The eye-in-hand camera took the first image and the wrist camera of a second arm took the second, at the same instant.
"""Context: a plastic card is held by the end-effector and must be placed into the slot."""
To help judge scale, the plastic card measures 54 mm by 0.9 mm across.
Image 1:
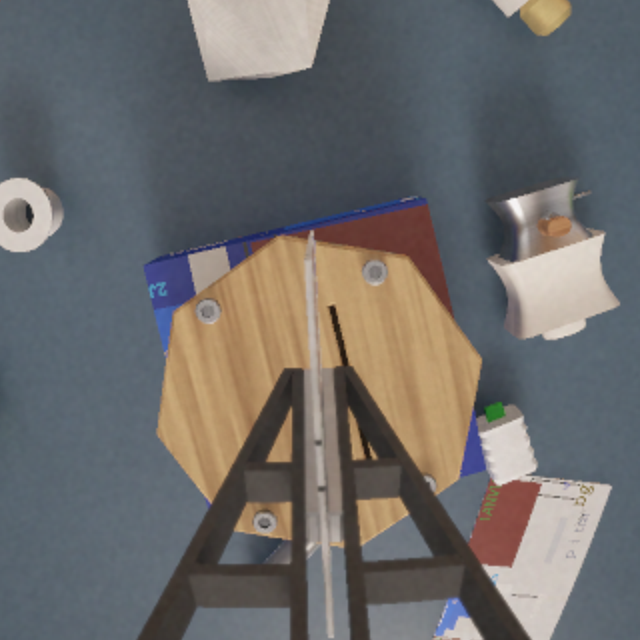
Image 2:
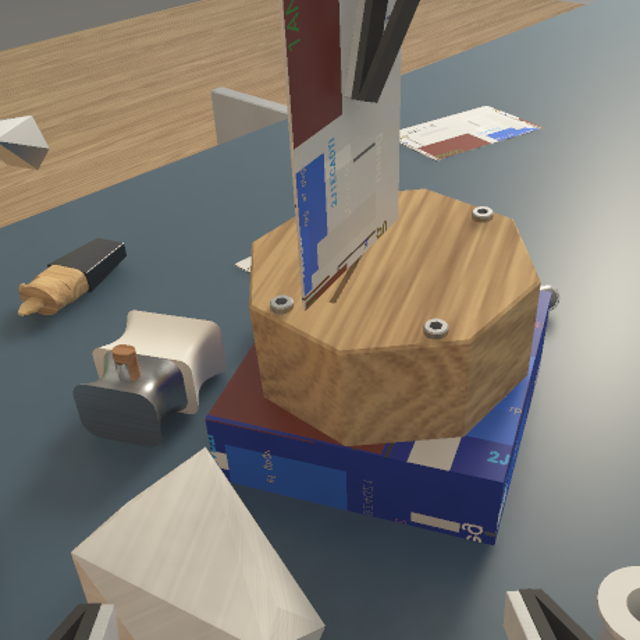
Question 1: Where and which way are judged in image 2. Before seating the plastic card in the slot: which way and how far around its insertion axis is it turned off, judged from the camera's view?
clockwise 10°
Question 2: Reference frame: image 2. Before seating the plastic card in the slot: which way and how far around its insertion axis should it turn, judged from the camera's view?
counterclockwise 10°
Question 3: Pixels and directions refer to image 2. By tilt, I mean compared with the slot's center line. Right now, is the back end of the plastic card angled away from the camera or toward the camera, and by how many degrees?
Away from the camera, 2 degrees
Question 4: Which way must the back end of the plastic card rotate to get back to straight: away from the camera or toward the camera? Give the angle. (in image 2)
Toward the camera, 2°
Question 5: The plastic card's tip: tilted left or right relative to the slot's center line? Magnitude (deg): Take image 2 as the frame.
Left, 1 degree
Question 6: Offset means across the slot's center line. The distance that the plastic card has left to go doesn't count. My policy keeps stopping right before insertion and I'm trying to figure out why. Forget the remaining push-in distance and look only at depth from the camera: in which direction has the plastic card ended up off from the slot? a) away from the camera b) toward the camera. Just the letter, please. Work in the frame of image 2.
b
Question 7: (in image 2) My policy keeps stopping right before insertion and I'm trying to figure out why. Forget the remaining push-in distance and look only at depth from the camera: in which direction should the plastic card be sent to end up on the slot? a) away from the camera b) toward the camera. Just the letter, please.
a
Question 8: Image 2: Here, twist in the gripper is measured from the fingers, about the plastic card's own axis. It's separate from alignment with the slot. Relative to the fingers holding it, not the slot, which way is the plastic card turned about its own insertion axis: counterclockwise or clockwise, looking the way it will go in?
Counterclockwise
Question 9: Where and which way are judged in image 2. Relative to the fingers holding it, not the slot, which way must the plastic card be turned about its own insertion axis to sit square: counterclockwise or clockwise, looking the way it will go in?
Clockwise
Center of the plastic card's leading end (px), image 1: (318, 339)
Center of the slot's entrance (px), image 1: (355, 403)
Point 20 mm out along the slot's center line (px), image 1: (360, 423)
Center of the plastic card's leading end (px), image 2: (354, 261)
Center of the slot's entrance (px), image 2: (361, 250)
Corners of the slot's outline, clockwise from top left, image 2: (383, 207), (388, 207), (335, 301), (329, 300)
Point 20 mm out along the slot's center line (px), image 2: (358, 191)
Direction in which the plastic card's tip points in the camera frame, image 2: [0.06, 0.75, 0.66]
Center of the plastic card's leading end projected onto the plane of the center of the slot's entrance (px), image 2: (355, 291)
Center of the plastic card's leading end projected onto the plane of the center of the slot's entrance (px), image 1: (318, 333)
